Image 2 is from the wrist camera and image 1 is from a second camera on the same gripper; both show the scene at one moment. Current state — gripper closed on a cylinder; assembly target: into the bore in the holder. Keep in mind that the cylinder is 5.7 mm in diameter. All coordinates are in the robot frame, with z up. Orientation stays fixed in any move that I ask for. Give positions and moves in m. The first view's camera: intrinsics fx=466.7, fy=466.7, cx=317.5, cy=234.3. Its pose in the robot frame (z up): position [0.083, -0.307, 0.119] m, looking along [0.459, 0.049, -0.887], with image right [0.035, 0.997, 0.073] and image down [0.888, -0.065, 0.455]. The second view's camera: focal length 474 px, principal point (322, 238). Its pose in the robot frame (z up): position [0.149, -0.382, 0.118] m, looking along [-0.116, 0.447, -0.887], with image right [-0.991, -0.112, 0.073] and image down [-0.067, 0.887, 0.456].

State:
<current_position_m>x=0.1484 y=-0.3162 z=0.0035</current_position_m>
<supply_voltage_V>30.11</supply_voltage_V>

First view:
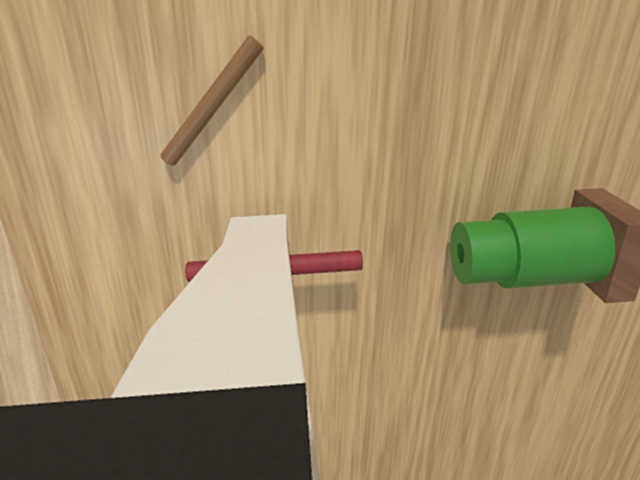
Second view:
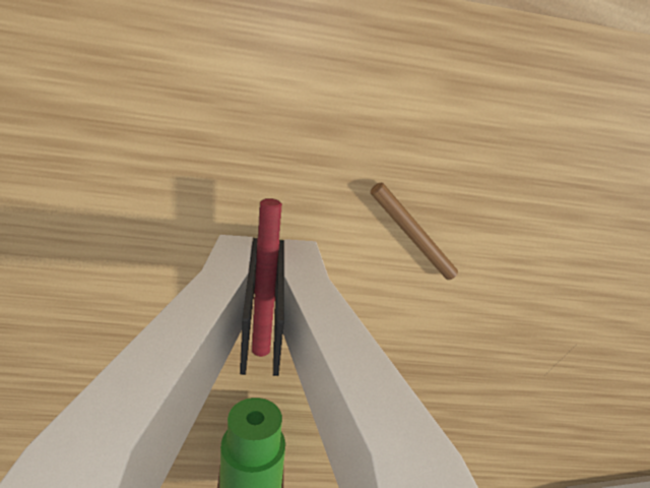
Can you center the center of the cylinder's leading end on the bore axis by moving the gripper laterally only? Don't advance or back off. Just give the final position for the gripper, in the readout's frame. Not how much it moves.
x=0.1487 y=-0.3162 z=0.0029
